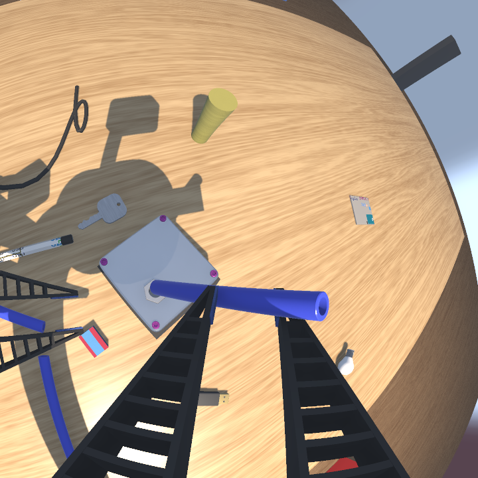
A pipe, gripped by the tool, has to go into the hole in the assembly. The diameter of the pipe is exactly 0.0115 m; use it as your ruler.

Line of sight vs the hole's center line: 13°
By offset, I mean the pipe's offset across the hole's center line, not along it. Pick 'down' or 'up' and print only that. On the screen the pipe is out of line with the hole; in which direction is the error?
down
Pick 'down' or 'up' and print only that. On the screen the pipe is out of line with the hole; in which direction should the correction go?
up
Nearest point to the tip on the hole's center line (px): (155, 282)
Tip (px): (156, 287)
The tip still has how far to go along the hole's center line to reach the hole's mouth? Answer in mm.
Unclear from nearly end-on: probably 24 to 48 mm. A look from the side would settle it.
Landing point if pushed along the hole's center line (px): (157, 295)
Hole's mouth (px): (155, 290)
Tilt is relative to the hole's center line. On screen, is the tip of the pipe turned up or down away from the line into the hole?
up
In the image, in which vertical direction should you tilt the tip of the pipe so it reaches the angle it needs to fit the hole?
Down
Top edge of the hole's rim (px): (156, 284)
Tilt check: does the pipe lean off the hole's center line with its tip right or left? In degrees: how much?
Left, 29°
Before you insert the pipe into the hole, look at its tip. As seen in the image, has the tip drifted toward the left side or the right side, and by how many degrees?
The left side, 29 degrees
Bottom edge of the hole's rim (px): (154, 297)
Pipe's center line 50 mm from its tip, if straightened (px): (156, 266)
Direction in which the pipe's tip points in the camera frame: [-0.71, 0.08, 0.70]
